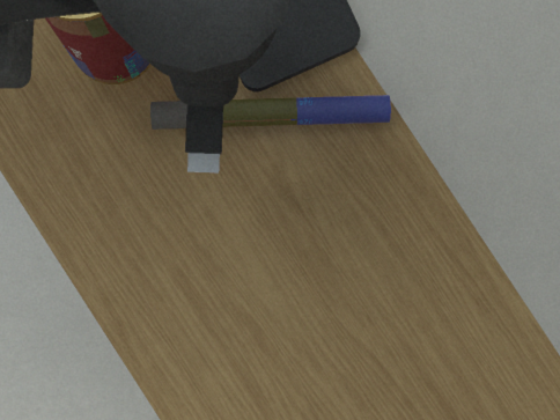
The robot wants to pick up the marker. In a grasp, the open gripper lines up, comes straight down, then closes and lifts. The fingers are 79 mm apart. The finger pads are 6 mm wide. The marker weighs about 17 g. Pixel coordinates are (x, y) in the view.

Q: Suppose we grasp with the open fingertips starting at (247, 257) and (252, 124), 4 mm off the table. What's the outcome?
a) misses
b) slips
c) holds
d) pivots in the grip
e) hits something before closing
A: e
